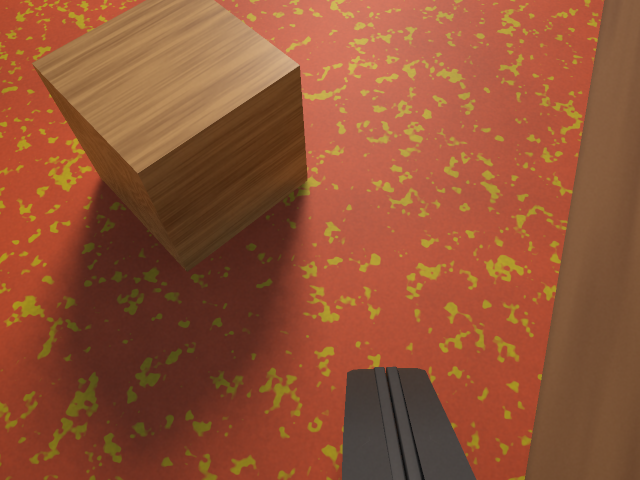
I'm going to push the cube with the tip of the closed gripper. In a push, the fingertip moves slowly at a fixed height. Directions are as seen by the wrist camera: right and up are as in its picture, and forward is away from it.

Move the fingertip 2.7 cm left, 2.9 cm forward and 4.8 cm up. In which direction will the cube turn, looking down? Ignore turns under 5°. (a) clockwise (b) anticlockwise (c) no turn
b

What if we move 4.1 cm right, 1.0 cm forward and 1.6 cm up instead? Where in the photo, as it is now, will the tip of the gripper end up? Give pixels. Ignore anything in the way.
(588, 285)

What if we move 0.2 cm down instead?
(384, 389)
